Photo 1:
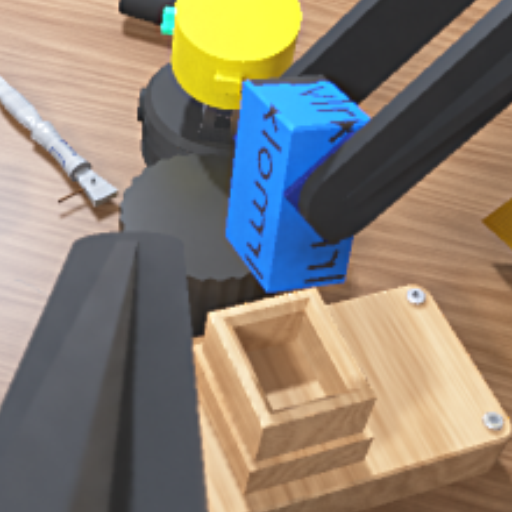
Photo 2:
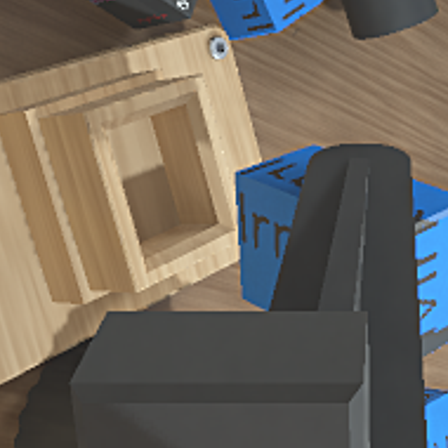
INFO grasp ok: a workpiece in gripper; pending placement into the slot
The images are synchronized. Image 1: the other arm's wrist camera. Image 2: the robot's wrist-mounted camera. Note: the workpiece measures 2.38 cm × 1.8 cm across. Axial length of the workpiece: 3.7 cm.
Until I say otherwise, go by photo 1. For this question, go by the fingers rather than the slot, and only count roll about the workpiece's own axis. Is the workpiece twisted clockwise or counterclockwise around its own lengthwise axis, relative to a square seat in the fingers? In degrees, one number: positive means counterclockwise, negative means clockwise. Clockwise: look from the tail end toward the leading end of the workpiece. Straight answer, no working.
0
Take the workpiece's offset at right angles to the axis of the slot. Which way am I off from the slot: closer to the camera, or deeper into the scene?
Deeper into the scene.
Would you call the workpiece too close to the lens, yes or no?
No
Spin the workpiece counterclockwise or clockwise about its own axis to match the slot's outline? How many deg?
Counterclockwise, 2 degrees
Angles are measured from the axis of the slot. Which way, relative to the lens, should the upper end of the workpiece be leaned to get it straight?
Toward the lens
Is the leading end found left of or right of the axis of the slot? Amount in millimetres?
Left, 6.8 mm
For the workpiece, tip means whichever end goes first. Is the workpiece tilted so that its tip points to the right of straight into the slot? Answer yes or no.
yes
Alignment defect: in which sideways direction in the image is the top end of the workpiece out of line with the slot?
Left
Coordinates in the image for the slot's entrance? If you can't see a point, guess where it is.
[290, 353]
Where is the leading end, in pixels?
[283, 261]
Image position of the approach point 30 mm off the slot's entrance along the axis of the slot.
[314, 267]
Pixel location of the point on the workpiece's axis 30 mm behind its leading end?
[303, 133]
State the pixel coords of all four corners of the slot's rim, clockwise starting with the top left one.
[233, 322], [306, 304], [350, 385], [274, 405]
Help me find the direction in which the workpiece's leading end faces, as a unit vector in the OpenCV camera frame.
[-0.07, 0.79, 0.61]
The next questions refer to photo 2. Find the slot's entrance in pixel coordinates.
[171, 179]
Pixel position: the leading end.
[275, 219]
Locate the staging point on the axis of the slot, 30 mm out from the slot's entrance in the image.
[282, 173]
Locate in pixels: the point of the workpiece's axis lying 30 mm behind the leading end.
[399, 272]
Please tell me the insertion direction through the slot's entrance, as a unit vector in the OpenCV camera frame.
[-0.76, 0.06, 0.64]
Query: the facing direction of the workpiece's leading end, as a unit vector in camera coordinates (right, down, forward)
[-0.73, -0.24, 0.64]
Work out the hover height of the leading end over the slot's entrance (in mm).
23.0 mm
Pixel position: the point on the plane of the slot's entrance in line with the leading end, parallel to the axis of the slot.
[192, 220]
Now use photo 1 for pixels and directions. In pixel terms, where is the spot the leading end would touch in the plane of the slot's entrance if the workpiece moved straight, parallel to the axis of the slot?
[267, 326]
